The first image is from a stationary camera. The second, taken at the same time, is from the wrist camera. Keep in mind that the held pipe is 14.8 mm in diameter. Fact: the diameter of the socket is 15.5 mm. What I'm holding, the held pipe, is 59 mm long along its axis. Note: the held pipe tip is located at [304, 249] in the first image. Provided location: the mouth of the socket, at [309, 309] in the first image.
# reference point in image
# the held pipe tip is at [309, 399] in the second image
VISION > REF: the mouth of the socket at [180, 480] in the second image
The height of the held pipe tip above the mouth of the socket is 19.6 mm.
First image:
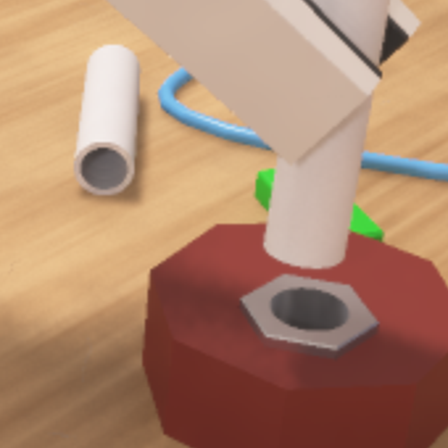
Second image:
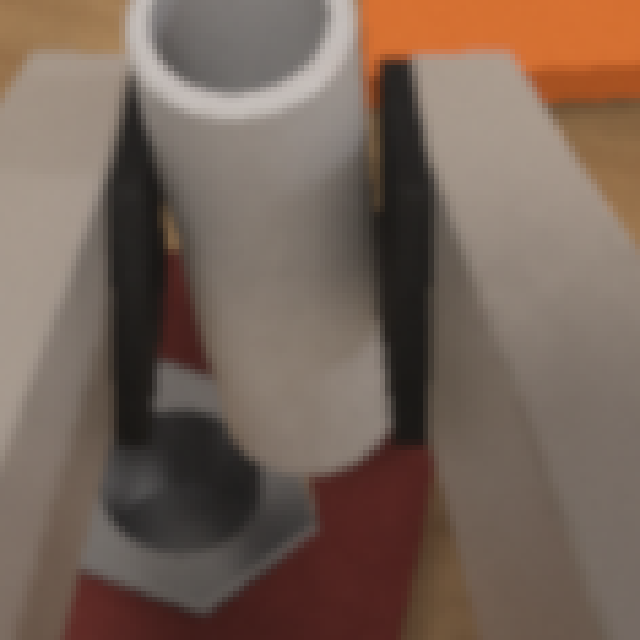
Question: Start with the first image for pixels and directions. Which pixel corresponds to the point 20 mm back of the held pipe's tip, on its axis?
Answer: [320, 148]

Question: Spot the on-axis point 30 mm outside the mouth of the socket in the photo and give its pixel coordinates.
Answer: [329, 172]

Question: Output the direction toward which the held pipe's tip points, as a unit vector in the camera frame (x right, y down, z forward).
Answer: [-0.11, 0.90, 0.41]

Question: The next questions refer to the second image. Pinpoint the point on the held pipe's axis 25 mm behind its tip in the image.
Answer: [284, 268]

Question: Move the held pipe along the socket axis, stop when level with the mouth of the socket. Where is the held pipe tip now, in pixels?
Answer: [305, 481]

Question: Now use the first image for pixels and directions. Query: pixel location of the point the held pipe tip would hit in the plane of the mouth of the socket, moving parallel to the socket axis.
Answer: [291, 338]

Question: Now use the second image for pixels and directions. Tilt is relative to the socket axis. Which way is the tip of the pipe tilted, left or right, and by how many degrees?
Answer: Right, 5 degrees

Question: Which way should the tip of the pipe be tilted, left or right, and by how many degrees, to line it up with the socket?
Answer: Left, 5 degrees
